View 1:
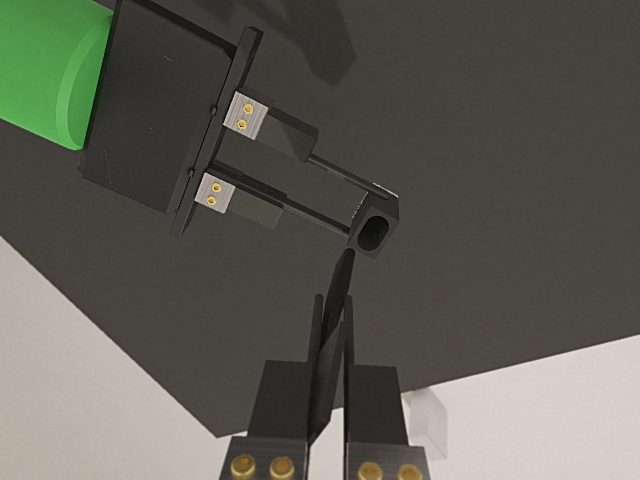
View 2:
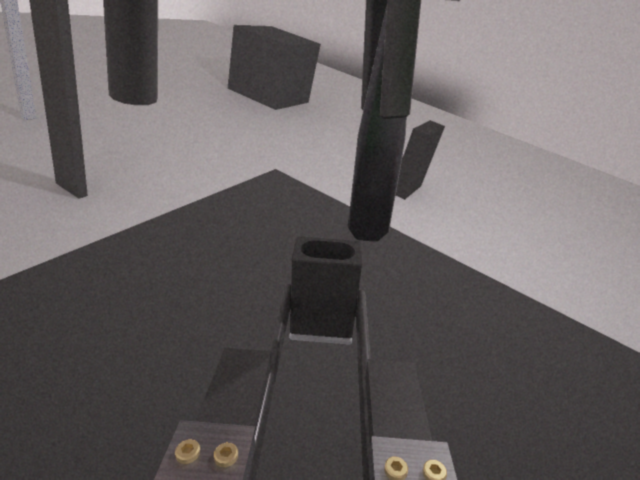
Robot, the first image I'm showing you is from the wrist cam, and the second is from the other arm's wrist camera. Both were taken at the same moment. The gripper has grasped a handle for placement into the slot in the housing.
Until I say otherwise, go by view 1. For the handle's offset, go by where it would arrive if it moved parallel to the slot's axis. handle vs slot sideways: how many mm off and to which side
11.3 mm, left

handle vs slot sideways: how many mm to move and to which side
11.3 mm, right

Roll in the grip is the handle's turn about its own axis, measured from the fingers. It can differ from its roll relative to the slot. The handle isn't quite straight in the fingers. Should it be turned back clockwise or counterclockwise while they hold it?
It should be turned back counterclockwise, 25 degrees.

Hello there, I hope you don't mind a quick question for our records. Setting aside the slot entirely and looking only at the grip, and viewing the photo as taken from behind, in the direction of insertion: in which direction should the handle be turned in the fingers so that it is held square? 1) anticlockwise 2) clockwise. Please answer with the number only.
1

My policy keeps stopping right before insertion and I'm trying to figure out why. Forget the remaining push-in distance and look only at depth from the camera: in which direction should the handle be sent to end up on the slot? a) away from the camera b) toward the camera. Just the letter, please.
b

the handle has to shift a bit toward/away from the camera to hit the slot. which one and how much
toward, 9.7 mm
